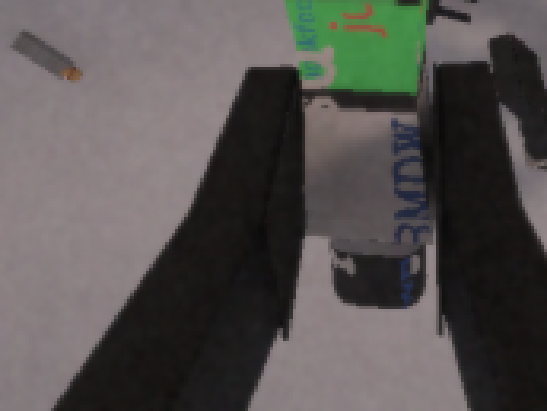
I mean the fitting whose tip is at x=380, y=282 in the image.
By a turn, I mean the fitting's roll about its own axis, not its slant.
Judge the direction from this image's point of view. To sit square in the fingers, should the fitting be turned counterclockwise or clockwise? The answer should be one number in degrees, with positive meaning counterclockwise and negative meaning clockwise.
+6
